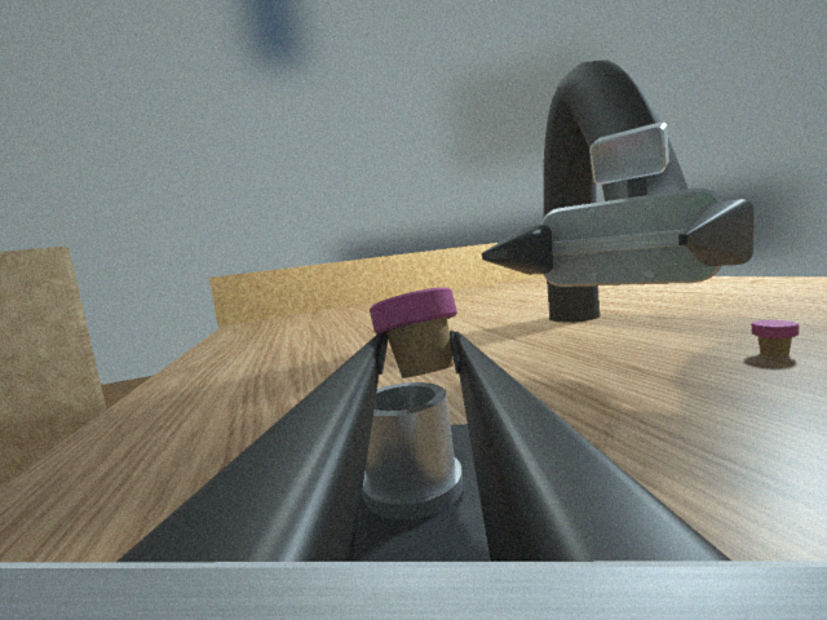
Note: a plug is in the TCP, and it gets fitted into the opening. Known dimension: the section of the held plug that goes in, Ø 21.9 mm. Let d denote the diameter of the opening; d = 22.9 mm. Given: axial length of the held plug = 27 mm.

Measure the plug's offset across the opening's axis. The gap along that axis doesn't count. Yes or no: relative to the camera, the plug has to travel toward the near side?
Yes
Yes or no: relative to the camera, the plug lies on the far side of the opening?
Yes
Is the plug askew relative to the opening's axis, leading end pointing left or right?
right
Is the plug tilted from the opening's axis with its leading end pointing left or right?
right
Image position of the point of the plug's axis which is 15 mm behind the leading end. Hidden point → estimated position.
(417, 330)
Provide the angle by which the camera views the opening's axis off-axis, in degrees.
70.5
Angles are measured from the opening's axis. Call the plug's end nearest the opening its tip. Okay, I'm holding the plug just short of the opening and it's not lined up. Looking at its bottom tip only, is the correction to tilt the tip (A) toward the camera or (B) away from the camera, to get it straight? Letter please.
B
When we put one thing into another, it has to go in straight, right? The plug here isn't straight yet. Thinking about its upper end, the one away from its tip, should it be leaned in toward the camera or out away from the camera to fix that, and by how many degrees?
In toward the camera, 13.2 degrees.
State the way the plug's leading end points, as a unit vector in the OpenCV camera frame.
[0.23, 0.97, -0.10]
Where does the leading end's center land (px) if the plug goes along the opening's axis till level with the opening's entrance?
(429, 385)
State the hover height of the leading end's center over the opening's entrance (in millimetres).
4.9
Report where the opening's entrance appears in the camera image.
(401, 397)
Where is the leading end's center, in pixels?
(427, 371)
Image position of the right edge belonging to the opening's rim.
(435, 392)
